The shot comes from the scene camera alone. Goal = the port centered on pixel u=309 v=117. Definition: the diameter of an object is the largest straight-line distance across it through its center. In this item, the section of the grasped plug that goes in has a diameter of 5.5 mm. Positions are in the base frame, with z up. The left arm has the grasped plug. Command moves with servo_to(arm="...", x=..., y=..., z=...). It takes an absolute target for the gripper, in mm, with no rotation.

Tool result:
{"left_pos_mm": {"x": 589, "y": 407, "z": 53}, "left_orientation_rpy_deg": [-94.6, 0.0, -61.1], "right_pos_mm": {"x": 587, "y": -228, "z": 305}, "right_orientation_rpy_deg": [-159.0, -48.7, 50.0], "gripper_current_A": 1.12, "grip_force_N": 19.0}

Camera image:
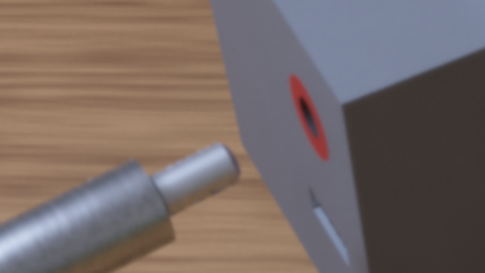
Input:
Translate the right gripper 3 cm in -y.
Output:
servo_to(arm="right", x=587, y=-258, z=305)
